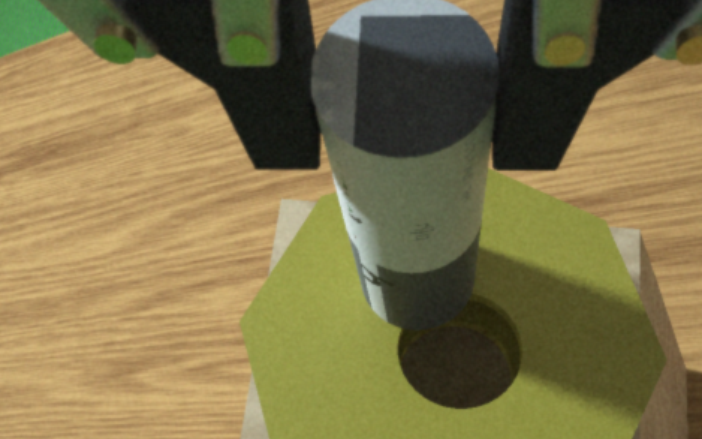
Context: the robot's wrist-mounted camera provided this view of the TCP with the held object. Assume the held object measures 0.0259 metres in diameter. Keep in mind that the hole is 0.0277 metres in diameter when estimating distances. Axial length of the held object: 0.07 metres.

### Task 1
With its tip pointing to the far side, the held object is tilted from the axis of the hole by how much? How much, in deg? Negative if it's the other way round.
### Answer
4
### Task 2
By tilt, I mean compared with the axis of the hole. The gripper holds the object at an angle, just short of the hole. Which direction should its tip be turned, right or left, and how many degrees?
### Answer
Left, 2 degrees
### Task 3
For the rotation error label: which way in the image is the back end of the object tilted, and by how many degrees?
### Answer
Left, 2°
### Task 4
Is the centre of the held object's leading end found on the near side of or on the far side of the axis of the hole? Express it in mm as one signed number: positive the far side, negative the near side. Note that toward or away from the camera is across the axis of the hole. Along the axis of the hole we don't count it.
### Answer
16.2
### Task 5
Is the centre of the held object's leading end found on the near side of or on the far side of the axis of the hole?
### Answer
far side
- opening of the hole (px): [460, 348]
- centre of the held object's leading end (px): [417, 276]
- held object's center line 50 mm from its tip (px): [409, 155]
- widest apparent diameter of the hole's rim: 125 px
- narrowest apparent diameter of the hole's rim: 116 px
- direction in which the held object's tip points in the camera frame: [0.04, 0.25, 0.97]
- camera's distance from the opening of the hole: 16.7 cm
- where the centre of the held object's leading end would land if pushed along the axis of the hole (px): [417, 278]
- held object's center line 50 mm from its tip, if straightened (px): [422, 137]
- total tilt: 5°
